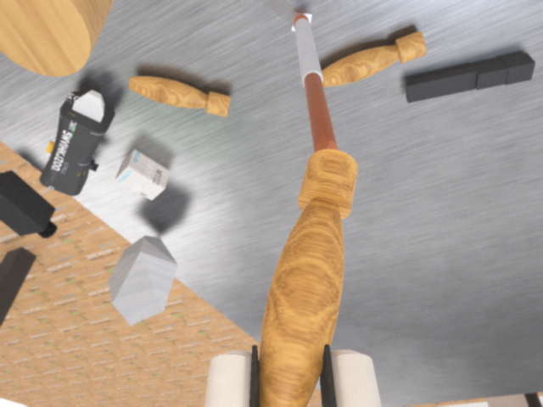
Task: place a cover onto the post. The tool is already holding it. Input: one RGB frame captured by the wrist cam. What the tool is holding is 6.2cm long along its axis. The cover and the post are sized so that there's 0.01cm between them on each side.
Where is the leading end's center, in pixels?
(332, 165)
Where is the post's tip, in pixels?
(326, 150)
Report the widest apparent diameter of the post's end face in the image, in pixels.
24 px
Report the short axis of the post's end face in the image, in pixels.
20 px
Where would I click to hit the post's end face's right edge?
(337, 148)
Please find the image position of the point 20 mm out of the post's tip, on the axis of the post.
(333, 192)
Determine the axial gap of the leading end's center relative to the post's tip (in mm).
11.9 mm
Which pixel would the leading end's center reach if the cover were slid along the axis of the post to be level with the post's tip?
(327, 142)
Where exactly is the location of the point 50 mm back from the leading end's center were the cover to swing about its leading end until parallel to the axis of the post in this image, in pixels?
(366, 331)
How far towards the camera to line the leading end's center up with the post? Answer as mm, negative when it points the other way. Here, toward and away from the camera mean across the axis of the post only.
-2.5
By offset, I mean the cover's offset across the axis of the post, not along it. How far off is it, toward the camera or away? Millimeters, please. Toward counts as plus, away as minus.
+2.5 mm
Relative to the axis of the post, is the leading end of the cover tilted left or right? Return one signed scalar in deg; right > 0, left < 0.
17
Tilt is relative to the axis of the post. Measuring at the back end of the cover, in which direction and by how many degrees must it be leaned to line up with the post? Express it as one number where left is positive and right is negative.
-17°
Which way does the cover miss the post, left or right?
right
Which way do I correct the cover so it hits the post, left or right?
left
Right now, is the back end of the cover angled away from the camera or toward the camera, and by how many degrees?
Away from the camera, 11 degrees
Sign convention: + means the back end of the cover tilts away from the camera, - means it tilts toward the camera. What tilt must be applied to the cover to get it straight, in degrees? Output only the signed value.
-11
